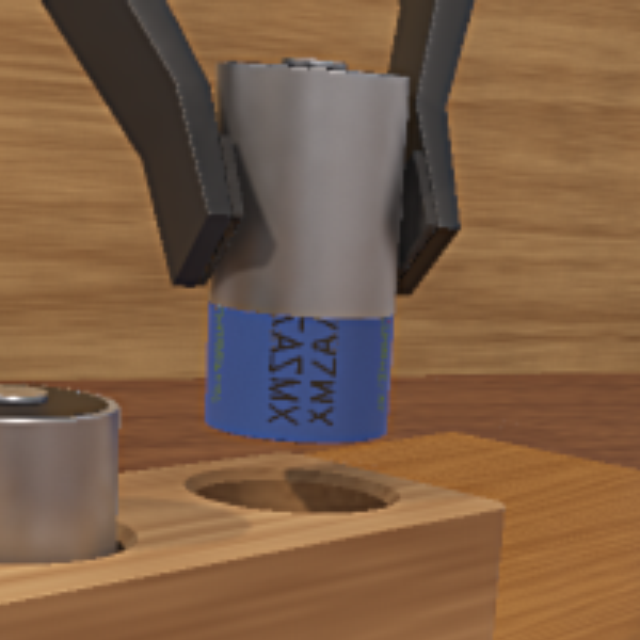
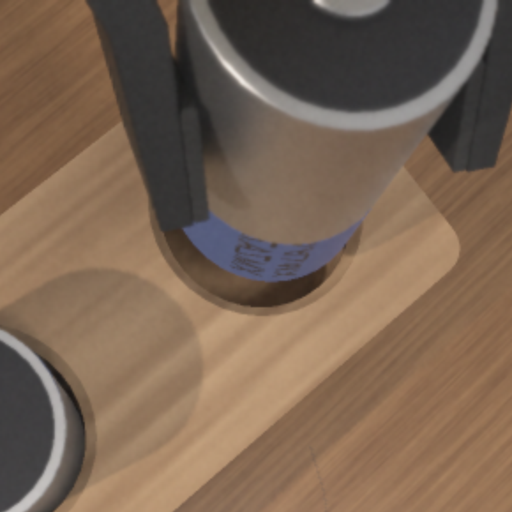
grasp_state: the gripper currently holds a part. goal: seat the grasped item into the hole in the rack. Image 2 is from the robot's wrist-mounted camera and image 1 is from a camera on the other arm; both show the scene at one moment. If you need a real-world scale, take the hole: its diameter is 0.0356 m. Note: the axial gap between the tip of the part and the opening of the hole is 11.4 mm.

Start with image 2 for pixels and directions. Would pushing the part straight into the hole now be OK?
Yes. It's lined up and straight, so slide it straight in.

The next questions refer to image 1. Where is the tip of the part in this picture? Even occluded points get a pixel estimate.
(296, 427)

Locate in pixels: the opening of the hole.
(292, 489)

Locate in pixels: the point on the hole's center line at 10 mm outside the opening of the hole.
(295, 435)

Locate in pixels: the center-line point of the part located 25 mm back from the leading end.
(302, 286)

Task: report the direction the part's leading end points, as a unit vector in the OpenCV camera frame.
[-0.08, 0.94, 0.34]

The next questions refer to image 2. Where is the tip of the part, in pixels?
(266, 185)

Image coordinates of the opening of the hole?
(258, 207)

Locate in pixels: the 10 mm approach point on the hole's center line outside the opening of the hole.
(265, 188)

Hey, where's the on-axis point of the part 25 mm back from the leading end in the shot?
(289, 120)

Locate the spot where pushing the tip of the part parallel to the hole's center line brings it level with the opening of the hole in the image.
(258, 207)

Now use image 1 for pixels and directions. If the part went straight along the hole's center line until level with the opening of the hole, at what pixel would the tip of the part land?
(292, 489)
